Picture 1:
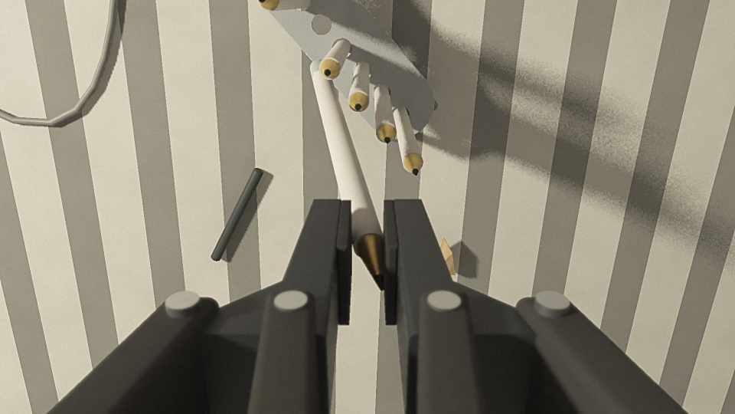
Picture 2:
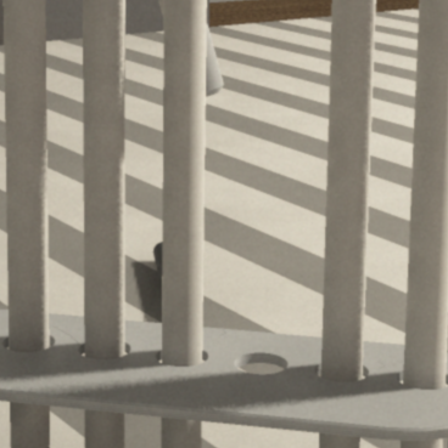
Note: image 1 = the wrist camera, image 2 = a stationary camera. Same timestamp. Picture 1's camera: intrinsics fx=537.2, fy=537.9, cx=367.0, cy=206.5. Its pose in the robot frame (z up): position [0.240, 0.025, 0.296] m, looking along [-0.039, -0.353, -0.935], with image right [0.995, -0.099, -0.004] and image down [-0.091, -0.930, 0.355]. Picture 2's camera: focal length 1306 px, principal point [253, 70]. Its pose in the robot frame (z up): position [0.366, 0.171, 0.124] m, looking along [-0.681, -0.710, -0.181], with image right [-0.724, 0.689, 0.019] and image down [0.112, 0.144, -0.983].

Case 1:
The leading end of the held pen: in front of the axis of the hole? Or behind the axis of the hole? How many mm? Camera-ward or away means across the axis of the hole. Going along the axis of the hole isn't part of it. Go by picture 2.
9.9 mm behind
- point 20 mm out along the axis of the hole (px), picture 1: [317, 26]
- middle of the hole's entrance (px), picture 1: [321, 24]
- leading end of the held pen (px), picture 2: [205, 95]
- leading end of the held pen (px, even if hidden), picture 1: [318, 67]

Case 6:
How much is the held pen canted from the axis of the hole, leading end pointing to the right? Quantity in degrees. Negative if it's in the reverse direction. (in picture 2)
+15.8

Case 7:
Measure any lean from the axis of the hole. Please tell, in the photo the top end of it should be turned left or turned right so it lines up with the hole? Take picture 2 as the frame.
right
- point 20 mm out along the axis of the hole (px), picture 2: [263, 253]

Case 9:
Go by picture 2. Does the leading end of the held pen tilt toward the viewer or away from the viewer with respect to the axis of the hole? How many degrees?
4.2 deg toward
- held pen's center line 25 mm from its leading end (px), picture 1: [325, 90]
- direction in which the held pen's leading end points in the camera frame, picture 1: [-0.17, -0.55, 0.82]
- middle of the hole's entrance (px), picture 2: [261, 363]
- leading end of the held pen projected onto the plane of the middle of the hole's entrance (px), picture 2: [202, 340]
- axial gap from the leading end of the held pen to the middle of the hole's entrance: 45.5 mm
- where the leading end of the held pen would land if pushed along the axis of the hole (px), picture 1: [327, 56]
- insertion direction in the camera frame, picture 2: [-0.02, 0.98, 0.18]

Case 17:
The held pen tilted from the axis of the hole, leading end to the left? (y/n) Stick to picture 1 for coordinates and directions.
yes
